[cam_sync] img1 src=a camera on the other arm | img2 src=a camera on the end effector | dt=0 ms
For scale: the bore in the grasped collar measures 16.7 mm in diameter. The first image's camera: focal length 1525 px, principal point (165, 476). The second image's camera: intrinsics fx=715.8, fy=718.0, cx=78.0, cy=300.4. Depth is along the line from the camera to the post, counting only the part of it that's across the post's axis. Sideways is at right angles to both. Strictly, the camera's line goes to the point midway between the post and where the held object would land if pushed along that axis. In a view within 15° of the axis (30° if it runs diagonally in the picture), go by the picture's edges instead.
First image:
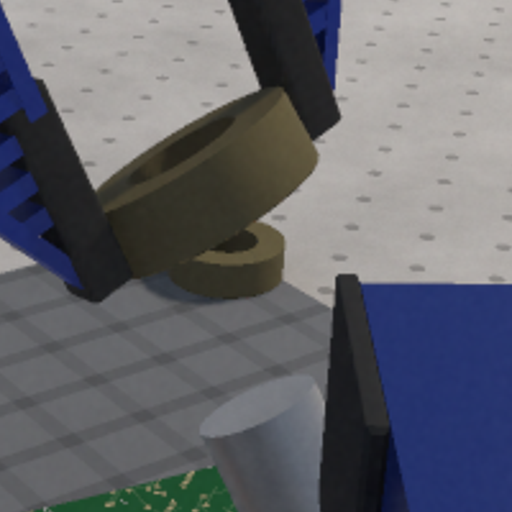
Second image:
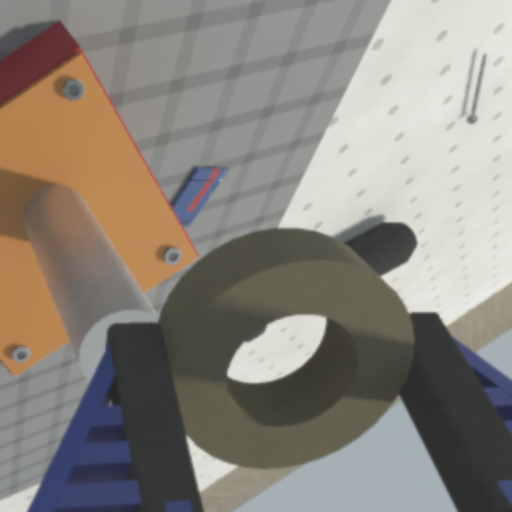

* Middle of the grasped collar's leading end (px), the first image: (217, 214)
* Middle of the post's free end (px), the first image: (256, 405)
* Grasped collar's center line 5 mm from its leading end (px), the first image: (198, 182)
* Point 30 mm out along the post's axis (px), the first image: (154, 187)
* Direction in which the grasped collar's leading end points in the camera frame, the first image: [0.51, 0.79, 0.33]
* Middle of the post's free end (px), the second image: (125, 351)
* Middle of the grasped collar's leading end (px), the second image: (266, 332)
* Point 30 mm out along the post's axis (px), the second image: (187, 472)
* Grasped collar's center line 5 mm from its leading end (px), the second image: (278, 352)
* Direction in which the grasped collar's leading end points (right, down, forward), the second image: [-0.11, -0.48, 0.87]
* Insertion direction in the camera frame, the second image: [-0.22, -0.47, 0.86]
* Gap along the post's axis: 20.7 mm
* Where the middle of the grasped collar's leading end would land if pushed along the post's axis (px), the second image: (209, 267)
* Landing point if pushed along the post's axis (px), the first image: (280, 352)
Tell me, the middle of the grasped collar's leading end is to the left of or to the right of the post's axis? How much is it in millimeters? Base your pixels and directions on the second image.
19.1 mm right
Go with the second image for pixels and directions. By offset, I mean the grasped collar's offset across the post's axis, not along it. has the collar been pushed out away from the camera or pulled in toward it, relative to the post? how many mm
pulled in toward the camera, 4.7 mm
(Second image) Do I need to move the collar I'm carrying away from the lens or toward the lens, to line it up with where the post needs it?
I need to move it away from the lens.
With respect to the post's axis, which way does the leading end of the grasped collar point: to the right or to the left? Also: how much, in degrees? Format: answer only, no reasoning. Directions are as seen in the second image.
6° right
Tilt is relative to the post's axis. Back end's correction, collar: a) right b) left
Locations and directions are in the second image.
a
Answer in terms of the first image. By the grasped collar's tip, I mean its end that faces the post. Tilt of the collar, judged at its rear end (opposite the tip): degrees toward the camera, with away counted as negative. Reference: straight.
3°
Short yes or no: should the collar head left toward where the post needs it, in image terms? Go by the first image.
Yes
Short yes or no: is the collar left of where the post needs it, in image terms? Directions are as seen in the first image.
No
